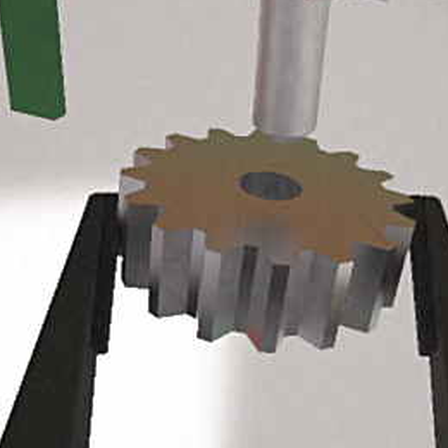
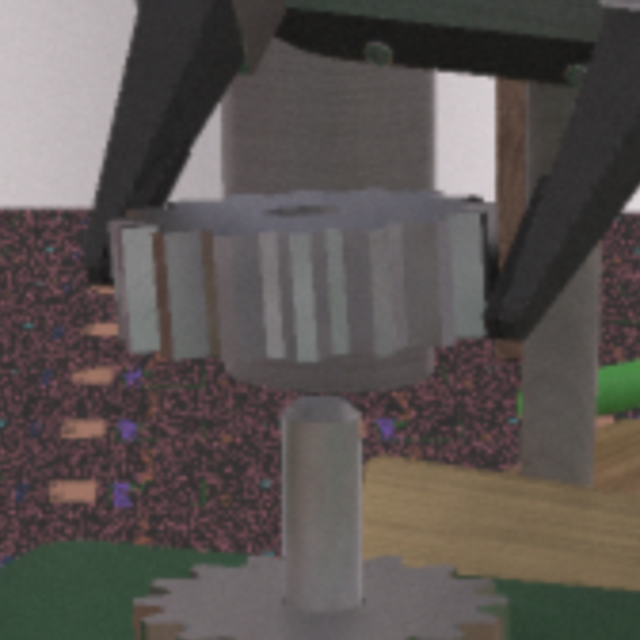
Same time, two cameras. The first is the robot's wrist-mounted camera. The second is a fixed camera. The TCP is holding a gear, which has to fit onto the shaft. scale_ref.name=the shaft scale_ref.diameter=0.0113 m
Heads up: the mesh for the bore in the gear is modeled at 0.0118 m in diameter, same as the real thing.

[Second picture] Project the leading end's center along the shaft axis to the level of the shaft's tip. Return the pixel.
(312, 398)

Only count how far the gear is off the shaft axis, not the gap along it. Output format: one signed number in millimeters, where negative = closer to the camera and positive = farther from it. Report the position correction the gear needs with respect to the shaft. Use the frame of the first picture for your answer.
1

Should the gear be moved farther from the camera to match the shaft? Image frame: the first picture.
Yes

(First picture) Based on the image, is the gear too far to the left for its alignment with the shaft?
Yes

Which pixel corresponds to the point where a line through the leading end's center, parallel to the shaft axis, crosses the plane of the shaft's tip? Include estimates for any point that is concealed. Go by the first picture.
(274, 136)

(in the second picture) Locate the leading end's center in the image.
(311, 331)

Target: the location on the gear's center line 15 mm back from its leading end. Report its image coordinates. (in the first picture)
(259, 255)

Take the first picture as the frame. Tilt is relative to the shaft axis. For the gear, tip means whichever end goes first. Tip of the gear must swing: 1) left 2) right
1

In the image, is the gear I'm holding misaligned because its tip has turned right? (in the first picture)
Yes

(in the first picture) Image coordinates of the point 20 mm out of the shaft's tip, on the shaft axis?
(275, 231)

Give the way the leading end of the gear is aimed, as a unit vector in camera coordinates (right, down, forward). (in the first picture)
[0.14, -0.86, -0.50]

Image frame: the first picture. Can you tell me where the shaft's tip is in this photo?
(283, 134)

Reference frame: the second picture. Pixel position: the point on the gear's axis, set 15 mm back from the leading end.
(304, 225)

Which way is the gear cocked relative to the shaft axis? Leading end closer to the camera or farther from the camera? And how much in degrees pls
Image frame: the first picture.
Farther, 2°

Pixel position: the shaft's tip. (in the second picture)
(320, 400)

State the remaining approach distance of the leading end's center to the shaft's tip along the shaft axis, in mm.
10 mm

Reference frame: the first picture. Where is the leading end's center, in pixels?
(270, 185)

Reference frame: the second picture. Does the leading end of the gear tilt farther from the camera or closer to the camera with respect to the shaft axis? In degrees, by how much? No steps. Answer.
Closer, 3°

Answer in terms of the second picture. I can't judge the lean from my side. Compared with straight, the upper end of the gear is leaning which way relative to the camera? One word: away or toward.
away

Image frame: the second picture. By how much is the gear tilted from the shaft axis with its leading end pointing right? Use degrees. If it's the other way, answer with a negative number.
3
